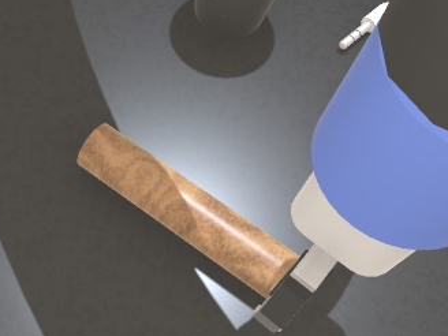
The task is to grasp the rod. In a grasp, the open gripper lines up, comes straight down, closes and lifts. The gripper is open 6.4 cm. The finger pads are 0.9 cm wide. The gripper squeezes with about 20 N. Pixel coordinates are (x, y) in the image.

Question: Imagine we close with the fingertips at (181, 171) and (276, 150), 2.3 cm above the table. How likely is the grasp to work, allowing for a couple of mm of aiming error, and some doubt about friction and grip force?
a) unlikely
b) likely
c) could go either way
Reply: a
